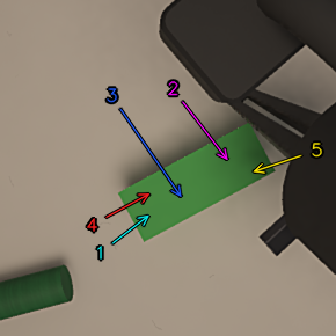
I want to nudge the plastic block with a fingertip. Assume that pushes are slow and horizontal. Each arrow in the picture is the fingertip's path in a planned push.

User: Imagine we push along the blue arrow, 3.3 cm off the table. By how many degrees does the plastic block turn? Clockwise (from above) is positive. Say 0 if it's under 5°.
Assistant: -29
